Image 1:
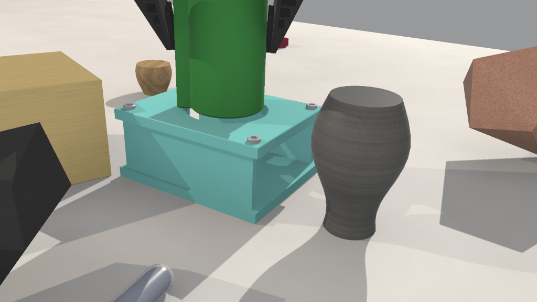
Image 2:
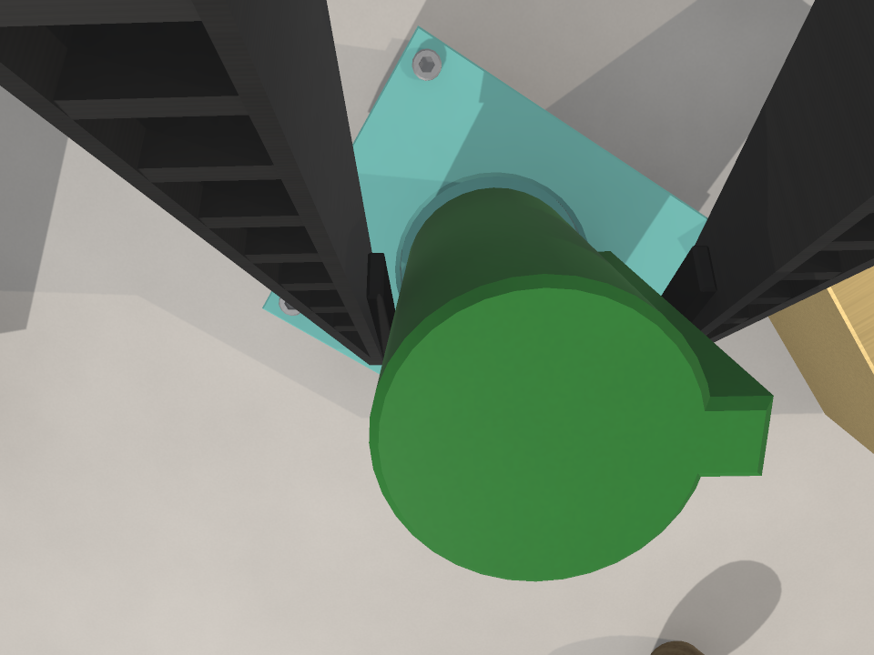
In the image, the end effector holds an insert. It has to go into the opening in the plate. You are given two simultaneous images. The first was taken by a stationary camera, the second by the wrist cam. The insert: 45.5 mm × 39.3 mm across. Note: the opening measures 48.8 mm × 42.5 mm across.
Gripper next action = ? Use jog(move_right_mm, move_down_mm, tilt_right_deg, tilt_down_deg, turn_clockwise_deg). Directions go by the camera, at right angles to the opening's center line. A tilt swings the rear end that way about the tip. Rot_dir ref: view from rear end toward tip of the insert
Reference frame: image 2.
jog(-0.1, -0.4, 0, 0, 33)
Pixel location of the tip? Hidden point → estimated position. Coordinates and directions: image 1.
(227, 106)
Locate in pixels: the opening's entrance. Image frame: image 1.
(227, 108)
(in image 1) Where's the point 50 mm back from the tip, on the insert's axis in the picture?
(227, 10)
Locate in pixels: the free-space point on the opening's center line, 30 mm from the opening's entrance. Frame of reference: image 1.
(227, 53)
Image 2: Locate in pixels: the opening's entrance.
(492, 271)
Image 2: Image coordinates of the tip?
(493, 274)
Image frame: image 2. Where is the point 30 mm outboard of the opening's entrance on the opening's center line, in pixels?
(503, 310)
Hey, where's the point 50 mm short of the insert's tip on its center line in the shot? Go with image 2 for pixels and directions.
(515, 352)
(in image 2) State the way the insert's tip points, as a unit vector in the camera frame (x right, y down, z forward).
[0.01, -0.32, 0.95]
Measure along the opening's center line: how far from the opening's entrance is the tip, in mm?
1.0 mm
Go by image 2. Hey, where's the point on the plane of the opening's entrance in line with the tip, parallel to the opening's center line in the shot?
(492, 273)
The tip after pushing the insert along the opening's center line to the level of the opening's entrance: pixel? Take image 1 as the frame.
(227, 108)
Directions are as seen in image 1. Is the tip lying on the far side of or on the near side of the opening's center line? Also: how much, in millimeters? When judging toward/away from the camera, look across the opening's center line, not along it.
far side, 0.4 mm
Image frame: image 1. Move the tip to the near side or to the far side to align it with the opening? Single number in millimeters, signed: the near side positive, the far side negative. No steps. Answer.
0.4
